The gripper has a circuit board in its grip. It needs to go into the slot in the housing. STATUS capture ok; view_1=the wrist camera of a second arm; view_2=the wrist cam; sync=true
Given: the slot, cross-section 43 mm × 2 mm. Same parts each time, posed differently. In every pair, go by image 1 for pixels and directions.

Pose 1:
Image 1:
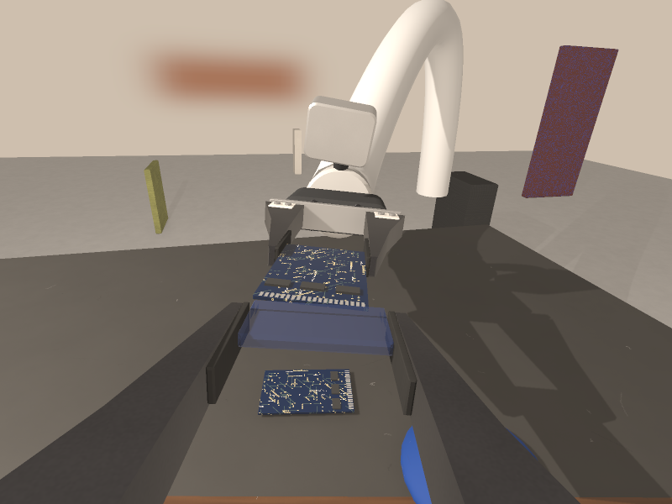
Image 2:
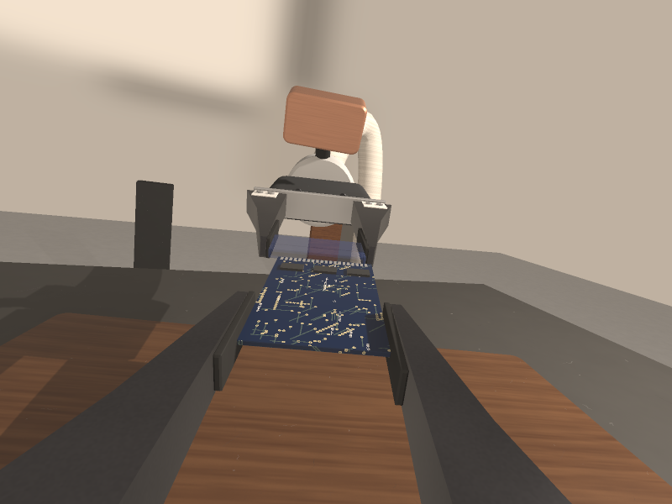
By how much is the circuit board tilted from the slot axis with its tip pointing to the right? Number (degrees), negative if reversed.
-2.9
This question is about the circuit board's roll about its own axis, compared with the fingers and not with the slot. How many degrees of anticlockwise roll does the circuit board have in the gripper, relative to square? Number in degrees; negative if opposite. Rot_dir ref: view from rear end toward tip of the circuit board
0.0
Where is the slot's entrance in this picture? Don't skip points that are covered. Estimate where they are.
(319, 309)
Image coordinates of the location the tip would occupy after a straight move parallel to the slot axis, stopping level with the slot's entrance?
(309, 309)
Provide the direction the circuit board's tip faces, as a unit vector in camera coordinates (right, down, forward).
[-0.05, 0.29, -0.95]

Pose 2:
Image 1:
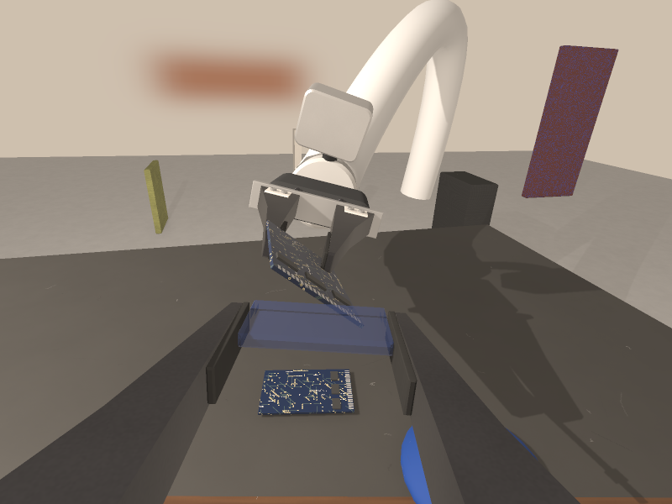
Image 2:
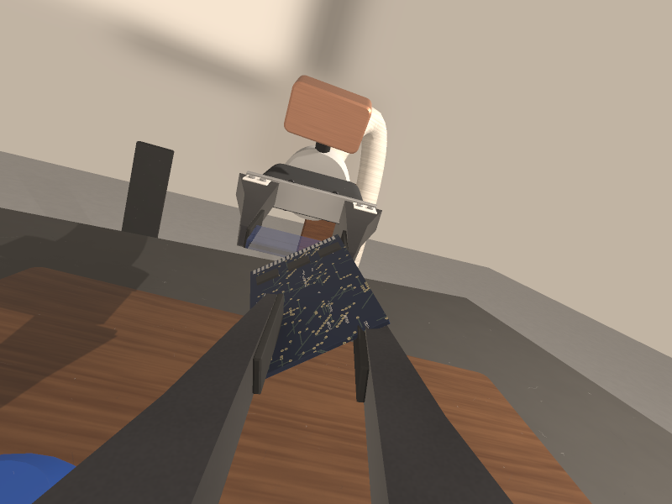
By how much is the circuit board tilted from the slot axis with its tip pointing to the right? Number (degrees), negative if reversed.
11.7
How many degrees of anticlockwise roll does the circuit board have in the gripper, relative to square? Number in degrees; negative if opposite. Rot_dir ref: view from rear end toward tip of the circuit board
25.4
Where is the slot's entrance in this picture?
(319, 309)
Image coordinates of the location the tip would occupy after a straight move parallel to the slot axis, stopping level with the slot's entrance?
(319, 303)
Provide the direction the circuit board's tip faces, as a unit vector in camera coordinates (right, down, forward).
[0.20, 0.31, -0.93]

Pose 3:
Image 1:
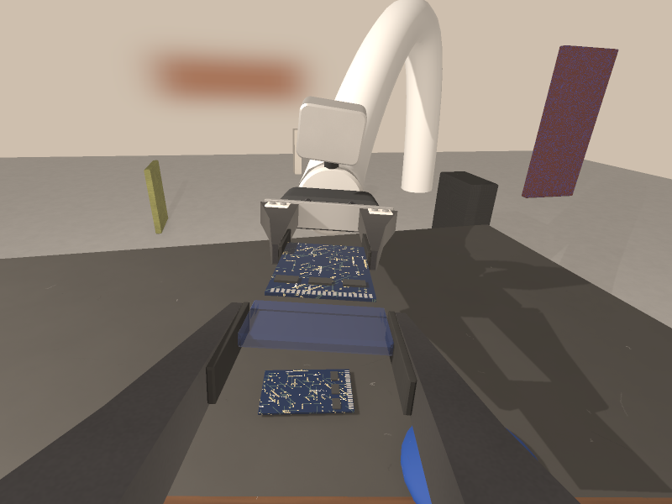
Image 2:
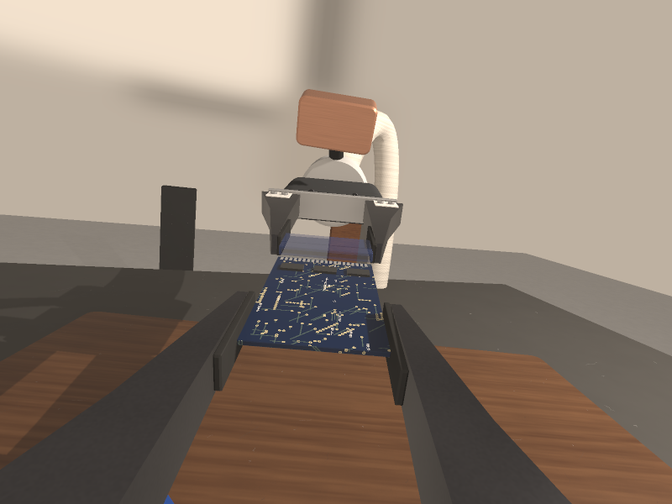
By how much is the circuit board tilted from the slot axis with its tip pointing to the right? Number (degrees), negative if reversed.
0.0
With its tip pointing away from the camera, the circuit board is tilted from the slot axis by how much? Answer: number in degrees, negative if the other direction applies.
0.0
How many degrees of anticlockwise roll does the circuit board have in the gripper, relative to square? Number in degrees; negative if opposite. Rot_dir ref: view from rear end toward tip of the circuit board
0.0
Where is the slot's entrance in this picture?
(319, 309)
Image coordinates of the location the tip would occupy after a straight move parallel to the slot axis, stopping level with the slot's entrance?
(319, 309)
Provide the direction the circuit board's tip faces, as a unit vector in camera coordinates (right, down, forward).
[0.00, 0.30, -0.95]

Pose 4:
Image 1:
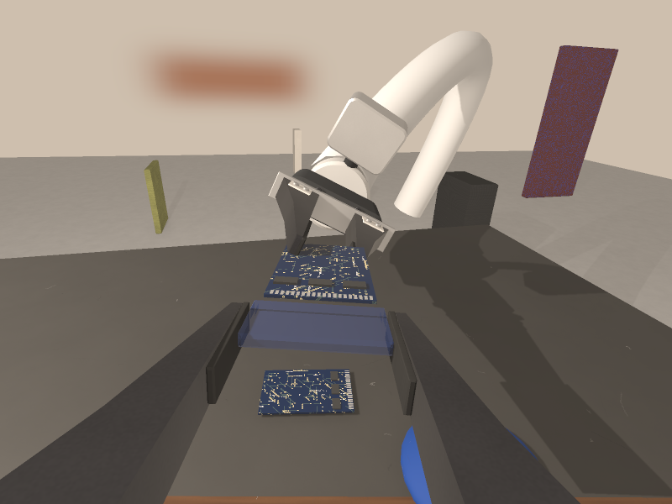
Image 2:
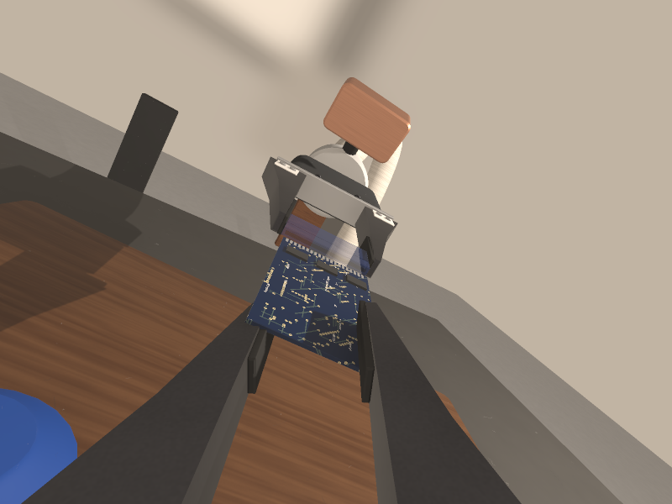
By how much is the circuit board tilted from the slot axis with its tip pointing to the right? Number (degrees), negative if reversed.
0.0
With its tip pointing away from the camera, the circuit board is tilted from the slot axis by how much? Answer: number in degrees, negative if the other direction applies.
0.2
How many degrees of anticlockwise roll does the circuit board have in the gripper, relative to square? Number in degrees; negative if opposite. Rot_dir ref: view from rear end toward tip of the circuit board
-22.9
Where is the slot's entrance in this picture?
(319, 309)
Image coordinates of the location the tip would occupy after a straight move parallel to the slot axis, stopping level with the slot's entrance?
(319, 309)
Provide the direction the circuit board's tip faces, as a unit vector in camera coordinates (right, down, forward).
[0.00, 0.30, -0.95]
